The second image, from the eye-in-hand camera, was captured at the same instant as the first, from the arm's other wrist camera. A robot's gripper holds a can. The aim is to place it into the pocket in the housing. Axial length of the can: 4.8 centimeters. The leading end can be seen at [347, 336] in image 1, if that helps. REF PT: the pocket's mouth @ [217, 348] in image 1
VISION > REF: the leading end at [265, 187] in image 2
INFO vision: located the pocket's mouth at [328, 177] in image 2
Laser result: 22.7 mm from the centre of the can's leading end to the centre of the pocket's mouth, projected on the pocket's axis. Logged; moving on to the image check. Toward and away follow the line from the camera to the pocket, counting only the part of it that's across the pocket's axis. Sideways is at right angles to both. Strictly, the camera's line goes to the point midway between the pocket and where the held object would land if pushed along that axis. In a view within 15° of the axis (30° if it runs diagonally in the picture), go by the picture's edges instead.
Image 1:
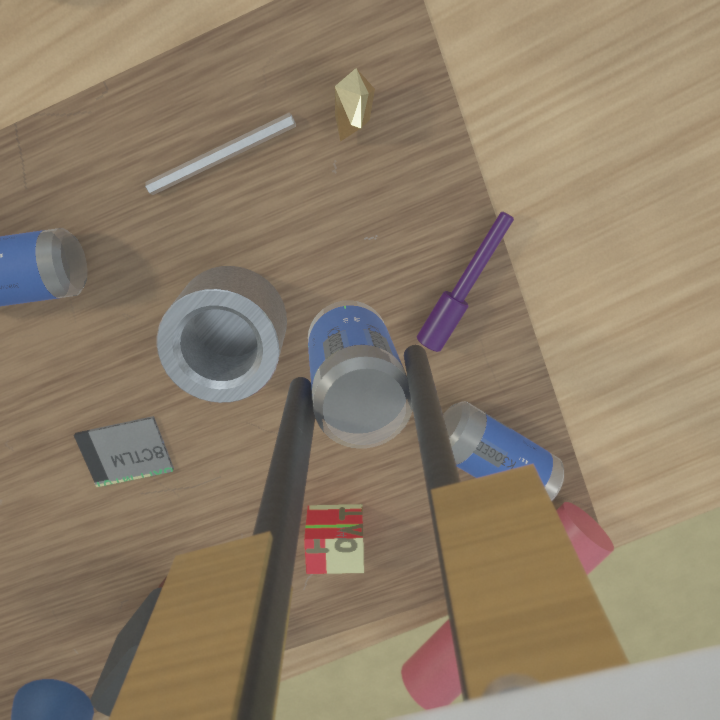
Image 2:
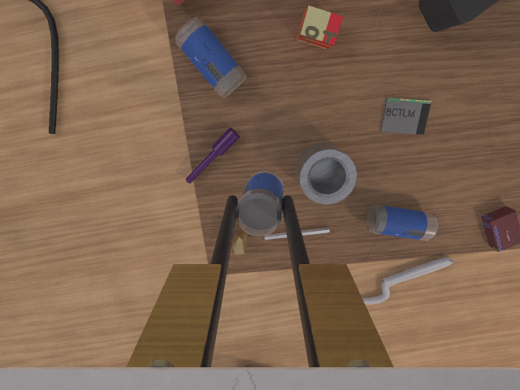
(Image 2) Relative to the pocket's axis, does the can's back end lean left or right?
Left
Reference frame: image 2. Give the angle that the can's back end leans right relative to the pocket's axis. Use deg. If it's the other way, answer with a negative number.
-4.8
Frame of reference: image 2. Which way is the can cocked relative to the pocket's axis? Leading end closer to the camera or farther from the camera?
Farther
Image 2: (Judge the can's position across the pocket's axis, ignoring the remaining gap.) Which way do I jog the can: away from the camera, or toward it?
away
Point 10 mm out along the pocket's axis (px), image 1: [211, 360]
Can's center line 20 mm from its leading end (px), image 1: [353, 361]
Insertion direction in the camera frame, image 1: [-0.01, -0.39, 0.92]
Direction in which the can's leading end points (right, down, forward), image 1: [-0.10, -0.36, 0.93]
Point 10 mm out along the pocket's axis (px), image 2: [331, 182]
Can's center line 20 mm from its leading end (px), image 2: [262, 198]
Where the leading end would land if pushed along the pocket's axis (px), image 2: [264, 177]
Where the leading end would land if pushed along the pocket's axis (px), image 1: [347, 311]
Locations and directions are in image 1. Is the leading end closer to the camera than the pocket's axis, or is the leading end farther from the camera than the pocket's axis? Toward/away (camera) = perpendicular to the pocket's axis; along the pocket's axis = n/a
Closer
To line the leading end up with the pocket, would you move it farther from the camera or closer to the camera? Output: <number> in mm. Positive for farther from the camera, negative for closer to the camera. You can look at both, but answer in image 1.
24.1
